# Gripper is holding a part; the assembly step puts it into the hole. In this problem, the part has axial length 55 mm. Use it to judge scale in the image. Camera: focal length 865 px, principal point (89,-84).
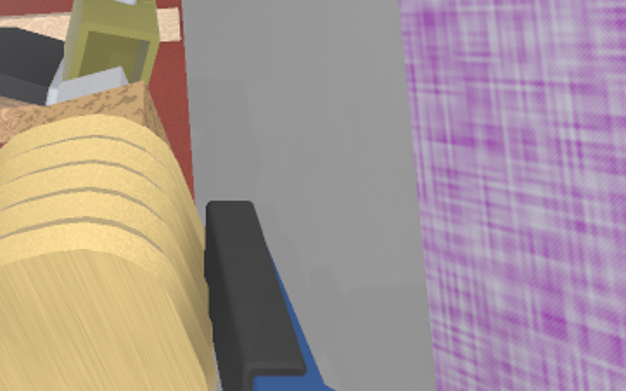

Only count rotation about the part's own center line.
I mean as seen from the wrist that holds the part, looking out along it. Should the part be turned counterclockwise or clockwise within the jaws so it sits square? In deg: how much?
20° clockwise
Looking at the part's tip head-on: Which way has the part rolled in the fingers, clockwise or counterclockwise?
Clockwise
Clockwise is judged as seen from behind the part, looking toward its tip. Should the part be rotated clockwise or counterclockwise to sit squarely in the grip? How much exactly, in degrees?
20° clockwise
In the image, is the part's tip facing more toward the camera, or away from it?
Away
